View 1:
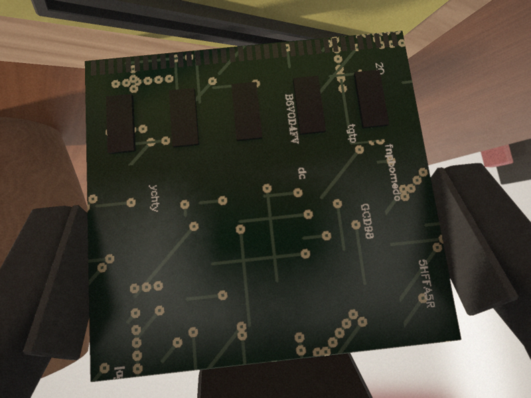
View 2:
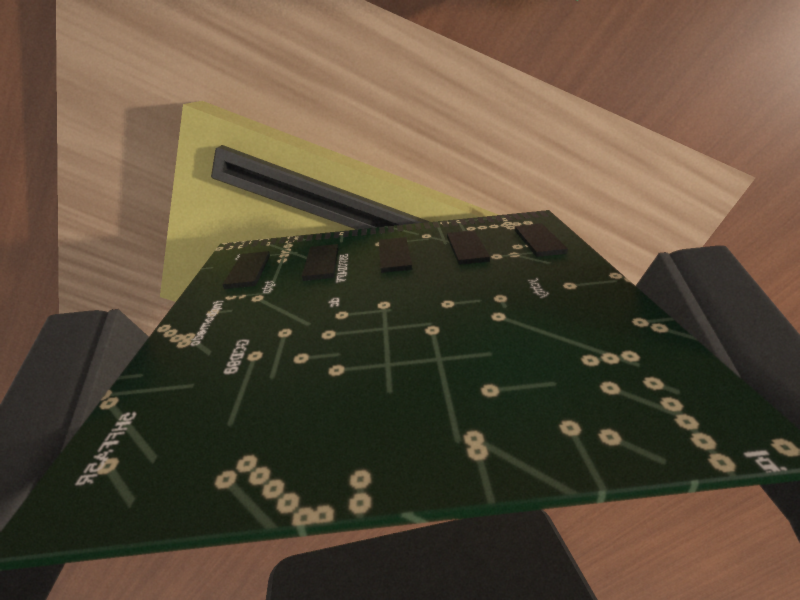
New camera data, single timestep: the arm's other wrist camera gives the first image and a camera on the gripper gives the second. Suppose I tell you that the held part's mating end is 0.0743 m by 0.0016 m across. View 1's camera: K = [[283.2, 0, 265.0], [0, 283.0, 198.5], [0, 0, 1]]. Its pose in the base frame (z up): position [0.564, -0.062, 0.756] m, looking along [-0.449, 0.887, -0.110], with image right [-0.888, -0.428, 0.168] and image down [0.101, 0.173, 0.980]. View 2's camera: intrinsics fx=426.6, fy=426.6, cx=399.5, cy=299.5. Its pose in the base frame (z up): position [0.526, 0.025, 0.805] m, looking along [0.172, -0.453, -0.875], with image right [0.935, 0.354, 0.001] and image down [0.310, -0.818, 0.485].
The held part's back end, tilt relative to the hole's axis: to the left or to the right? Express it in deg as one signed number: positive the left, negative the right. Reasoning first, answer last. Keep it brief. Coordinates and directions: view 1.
Leading end at (245, 47)
50 mm back along its center line: (267, 262)
If it were straight, that would be at (282, 260)
The difference has a component of 14.5 px to the left
At about 4.68 px/mm, that's 14.5 / 4.68 = 3.1 mm
Its back end leans asin(3.1 / 50) = 4° that way, so its leading end points to the right
Final answer: 4
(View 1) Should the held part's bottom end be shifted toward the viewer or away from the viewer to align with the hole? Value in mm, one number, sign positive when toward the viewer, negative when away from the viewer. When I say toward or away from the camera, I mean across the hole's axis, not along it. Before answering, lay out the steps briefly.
View 1: leading end at (245, 47), hole at (243, 37)
View 2: leading end at (385, 229), hole at (386, 225)
Let g be the gap along the axis, d the offset away from view 1's camera, and s the offset to the right in view 1
s ≈ 0.1 mm
In view 1 it looks 2.0 mm out along the axis: 0.81 g + 0.59 d = 2.0
In view 2 it looks 0.9 mm out along the axis: 0.33 g - 0.92 d + 0.2 s = 0.9
Solving: g = 2.5 mm, d = -0.1 mm
Final answer: -0.1
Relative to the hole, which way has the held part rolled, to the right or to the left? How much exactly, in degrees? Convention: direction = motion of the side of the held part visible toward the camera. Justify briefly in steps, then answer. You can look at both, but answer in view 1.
Across its leading end, its midline runs from (93, 61) to (394, 32)
Matched to the hole, that would run from (61, 7) to (358, 72)
So it's rolled about 25° to the left
Final answer: 25 deg left
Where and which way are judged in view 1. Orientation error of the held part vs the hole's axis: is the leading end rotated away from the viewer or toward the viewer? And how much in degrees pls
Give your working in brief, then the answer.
If it were straight, the held part would be seen about 55° from end-on
It's seen about 54° from end-on
Its back end leans 55 - 54 = 1° toward the viewer, so its leading end points away from the viewer
Final answer: 1 deg away
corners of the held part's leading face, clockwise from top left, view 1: (91, 59), (395, 30), (392, 35), (95, 63)
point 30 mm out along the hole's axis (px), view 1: (264, 159)
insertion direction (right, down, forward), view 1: [-0.17, -0.98, 0.11]
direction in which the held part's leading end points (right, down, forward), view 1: [-0.11, -0.98, 0.14]
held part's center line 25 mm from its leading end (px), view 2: (391, 281)
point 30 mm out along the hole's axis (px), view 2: (381, 284)
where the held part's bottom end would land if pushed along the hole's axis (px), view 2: (386, 225)
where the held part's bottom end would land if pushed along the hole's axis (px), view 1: (243, 37)
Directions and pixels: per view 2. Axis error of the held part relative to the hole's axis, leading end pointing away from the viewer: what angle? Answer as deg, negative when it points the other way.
-1
